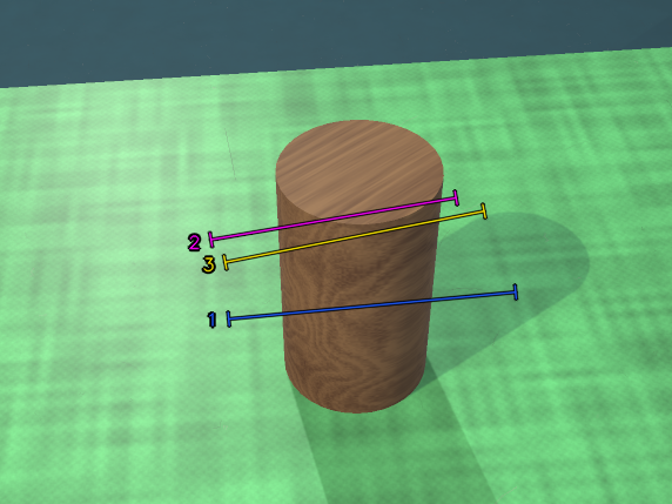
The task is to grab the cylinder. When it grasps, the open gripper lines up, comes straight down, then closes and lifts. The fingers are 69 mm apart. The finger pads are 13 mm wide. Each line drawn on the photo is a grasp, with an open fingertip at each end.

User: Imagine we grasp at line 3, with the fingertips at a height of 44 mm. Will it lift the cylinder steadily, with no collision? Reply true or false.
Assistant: true
